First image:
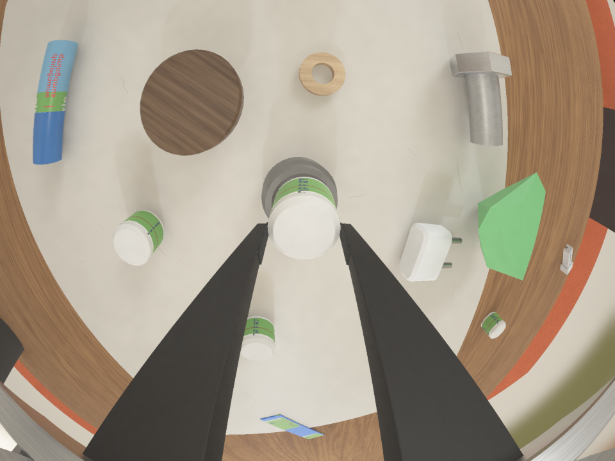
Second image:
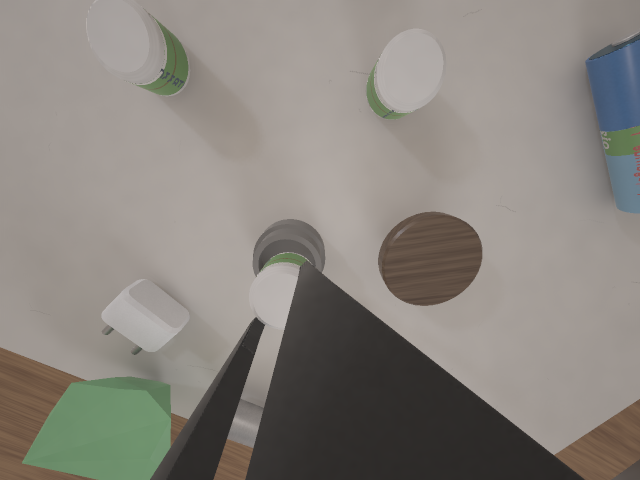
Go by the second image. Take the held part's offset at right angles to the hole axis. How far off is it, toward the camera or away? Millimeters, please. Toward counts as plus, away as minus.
-1.0 mm

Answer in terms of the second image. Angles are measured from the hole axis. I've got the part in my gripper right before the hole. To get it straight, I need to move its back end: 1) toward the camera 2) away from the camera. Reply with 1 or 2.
2

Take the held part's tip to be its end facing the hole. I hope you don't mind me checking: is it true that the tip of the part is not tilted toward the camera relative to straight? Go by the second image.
Yes

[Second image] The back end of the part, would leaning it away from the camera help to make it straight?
Yes

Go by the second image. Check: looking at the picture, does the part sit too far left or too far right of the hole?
Too far right
